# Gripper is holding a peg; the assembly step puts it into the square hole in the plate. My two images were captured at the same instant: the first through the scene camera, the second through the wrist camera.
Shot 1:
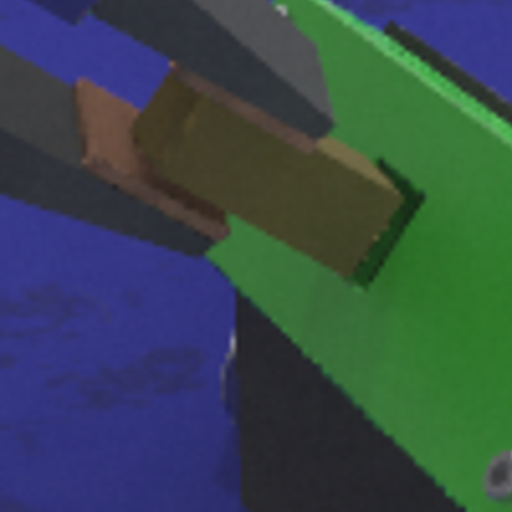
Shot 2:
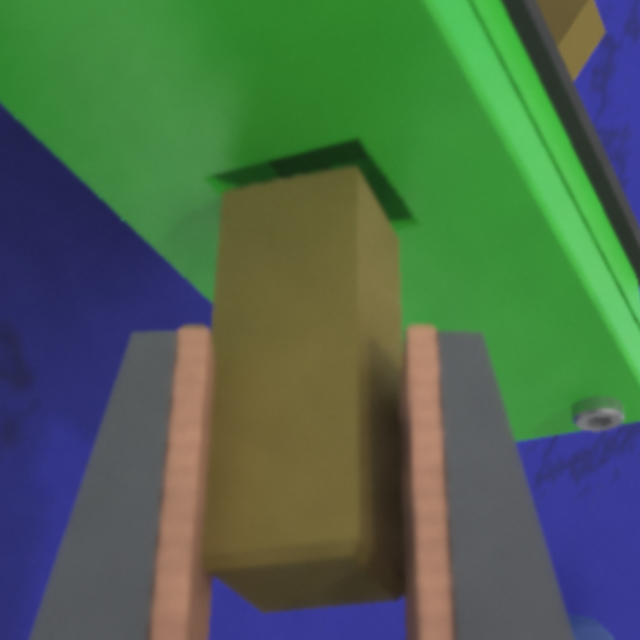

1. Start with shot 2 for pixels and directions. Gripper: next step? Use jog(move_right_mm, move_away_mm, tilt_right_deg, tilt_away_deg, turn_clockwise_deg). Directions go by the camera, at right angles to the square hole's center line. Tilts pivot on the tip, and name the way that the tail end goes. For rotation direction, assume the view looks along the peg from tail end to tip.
jog(0.1, 0.3, 0, 0, -5)

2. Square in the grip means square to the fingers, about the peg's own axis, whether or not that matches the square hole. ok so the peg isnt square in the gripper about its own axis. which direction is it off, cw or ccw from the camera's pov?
ccw
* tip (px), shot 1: (363, 220)
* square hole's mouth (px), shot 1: (369, 224)
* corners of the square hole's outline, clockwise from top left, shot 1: (376, 159), (423, 197), (362, 291), (318, 251)
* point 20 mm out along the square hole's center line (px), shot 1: (225, 142)
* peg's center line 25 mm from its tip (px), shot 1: (180, 117)
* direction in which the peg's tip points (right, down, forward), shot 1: [0.79, 0.46, 0.40]
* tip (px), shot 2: (313, 208)
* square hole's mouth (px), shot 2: (314, 201)
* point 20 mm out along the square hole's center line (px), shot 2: (310, 463)
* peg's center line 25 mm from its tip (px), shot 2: (305, 555)
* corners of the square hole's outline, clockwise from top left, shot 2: (211, 179), (355, 142), (413, 222), (279, 253)
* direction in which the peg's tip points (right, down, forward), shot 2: [0.01, -0.74, 0.67]
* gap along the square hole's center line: 0.8 mm
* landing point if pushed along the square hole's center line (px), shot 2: (313, 199)
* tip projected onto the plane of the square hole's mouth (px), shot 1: (368, 223)
